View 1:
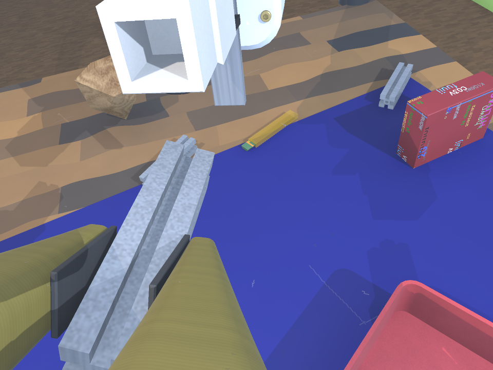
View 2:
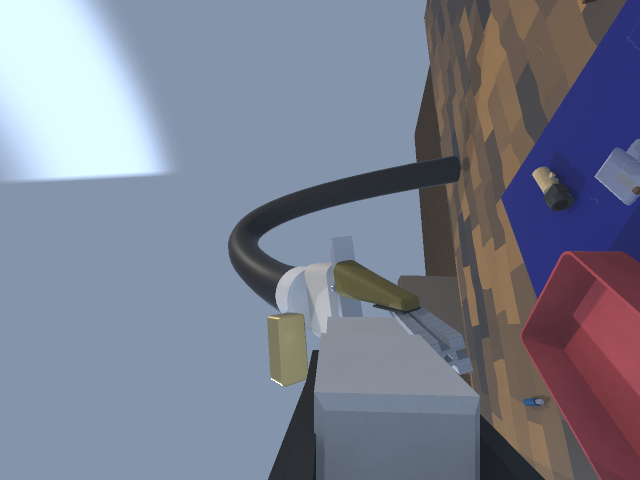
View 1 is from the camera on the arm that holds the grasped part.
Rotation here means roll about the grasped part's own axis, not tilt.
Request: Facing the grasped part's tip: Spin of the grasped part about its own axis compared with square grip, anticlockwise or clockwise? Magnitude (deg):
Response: 10 deg anticlockwise
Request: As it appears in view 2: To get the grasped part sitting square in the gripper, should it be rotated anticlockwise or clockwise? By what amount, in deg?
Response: 10 deg clockwise
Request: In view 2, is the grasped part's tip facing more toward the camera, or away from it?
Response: Toward
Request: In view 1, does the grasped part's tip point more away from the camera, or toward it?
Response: Away
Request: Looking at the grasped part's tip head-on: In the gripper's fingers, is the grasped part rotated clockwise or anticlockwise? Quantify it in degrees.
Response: 10 deg anticlockwise
